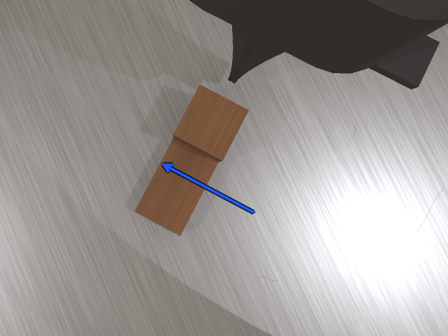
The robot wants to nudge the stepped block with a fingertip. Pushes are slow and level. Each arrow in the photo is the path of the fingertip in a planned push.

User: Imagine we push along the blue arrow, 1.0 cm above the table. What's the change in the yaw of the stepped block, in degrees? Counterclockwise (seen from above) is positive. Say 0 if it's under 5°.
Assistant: -41
